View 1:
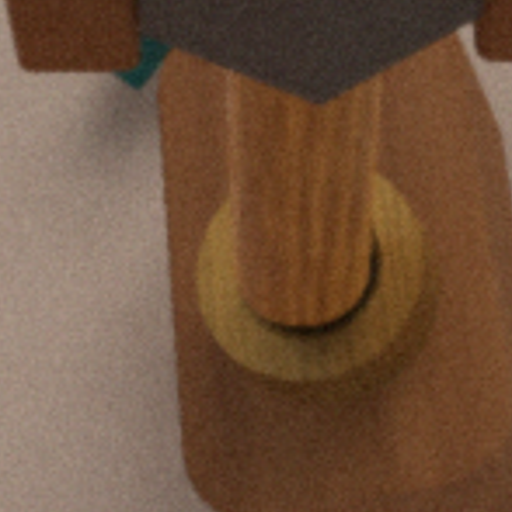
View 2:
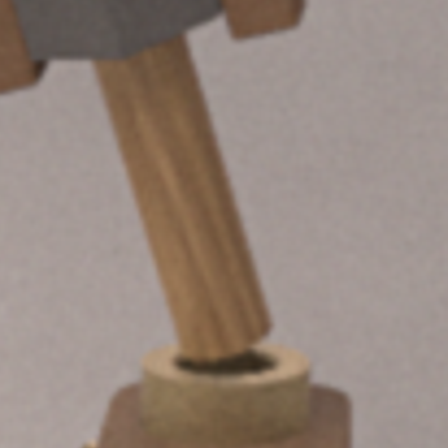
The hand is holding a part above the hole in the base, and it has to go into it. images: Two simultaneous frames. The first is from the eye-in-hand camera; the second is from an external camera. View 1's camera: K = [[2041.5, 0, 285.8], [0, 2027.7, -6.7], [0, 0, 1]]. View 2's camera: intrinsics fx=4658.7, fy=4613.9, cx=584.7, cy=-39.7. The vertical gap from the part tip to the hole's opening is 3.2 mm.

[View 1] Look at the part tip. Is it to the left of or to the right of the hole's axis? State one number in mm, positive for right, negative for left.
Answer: 0
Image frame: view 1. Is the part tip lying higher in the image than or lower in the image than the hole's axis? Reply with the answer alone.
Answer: Lower
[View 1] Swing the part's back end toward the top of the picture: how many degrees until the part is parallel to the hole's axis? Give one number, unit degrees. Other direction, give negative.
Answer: -11
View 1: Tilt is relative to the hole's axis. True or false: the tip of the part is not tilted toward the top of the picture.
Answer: True
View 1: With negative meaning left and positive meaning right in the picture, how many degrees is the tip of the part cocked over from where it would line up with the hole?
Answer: -15°
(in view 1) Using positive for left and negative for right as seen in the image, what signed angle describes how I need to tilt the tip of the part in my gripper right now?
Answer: -15°
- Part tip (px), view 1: [300, 265]
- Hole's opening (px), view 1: [308, 266]
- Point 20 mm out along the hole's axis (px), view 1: [252, 194]
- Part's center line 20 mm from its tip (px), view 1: [302, 149]
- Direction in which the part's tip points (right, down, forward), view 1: [0.00, 0.61, 0.79]
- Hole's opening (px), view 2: [225, 361]
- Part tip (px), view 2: [226, 336]
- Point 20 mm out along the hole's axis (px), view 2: [228, 216]
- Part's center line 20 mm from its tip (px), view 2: [186, 203]
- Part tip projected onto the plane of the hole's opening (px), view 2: [226, 359]
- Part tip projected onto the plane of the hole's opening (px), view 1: [309, 276]
